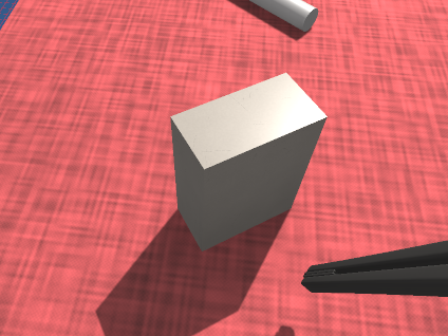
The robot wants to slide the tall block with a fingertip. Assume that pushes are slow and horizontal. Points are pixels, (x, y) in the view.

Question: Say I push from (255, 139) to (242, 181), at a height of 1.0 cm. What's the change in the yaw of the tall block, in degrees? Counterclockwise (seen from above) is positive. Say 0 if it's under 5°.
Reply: -17
